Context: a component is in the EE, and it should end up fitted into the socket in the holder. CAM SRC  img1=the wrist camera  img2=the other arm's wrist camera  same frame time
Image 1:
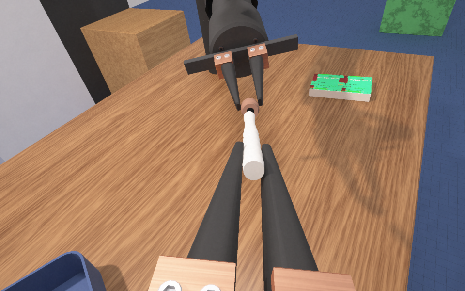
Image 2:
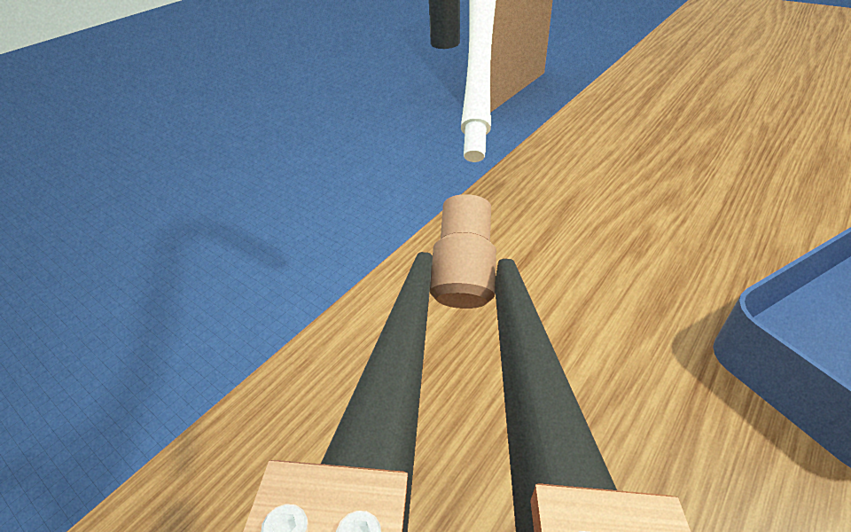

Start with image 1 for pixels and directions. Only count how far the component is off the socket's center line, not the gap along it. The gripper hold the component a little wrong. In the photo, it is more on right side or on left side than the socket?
Left side
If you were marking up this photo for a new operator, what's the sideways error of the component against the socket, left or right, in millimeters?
Left, 1 mm
